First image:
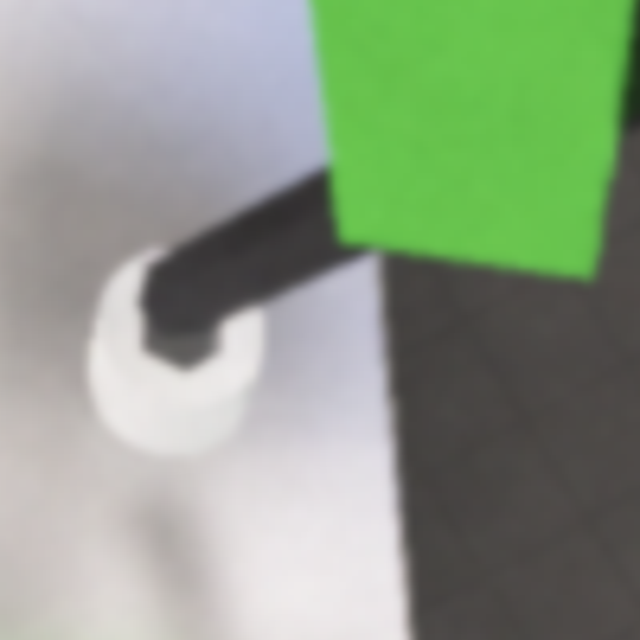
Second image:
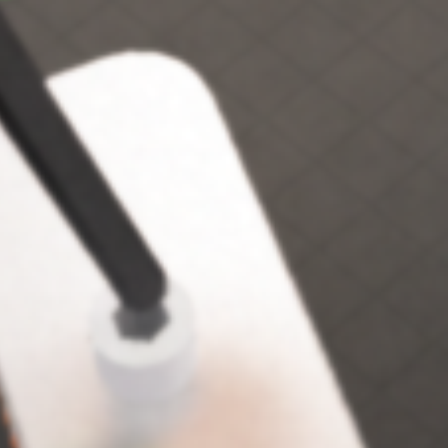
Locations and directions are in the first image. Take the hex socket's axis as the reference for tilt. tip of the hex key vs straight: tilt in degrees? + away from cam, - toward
+10°
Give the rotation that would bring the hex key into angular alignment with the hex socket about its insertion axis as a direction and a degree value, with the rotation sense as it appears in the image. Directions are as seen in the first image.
anticlockwise 15 deg
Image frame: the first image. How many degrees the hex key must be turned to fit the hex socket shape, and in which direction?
15° counterclockwise
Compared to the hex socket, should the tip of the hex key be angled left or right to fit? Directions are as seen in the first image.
Right.
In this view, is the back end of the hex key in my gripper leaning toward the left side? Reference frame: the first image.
No
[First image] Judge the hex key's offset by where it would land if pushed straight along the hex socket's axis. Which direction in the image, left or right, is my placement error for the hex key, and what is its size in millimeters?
Left, 0.8 mm
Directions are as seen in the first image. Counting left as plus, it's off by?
0.8 mm
